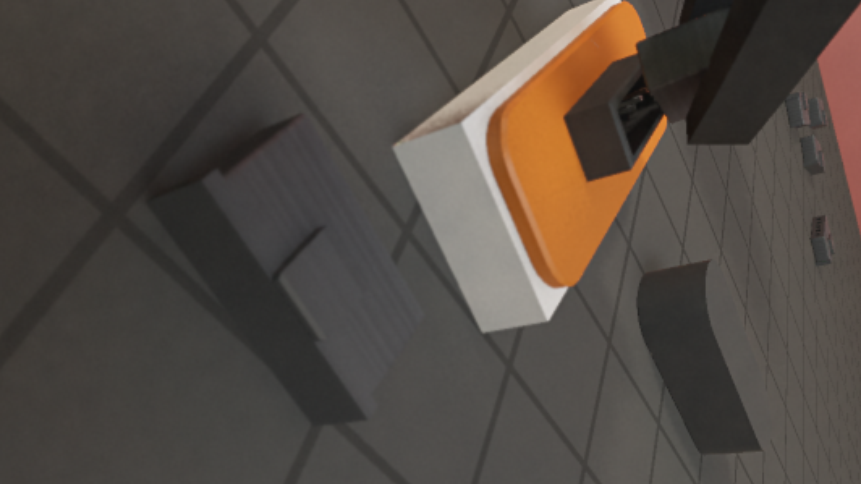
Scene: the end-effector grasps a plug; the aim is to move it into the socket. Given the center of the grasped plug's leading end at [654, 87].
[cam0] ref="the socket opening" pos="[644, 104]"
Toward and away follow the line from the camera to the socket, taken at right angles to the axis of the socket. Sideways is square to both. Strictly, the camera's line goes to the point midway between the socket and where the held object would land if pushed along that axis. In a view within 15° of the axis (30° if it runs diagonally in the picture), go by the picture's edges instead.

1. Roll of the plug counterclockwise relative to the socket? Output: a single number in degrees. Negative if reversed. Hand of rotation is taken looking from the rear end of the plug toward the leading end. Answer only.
-27
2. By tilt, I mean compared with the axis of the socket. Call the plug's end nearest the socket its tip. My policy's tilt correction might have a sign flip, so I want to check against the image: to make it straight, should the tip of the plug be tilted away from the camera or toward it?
The tip should be tilted away from the camera.
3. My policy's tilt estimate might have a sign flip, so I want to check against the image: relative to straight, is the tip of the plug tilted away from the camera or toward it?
The tip is tilted toward the camera.
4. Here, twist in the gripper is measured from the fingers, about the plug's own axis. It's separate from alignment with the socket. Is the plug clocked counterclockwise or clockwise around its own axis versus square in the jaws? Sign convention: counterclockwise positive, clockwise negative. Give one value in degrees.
+20
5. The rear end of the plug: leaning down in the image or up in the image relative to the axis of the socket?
up
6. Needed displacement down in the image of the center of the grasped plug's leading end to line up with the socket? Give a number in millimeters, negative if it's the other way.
+2
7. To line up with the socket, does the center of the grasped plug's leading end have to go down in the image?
yes
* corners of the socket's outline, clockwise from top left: [654, 57], [667, 101], [633, 157], [616, 107]
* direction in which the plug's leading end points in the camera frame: [-0.91, 0.24, 0.35]
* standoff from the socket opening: 2 mm
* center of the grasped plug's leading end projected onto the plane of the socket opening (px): [638, 92]
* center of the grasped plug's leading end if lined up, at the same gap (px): [660, 98]
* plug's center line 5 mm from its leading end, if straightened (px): [688, 76]
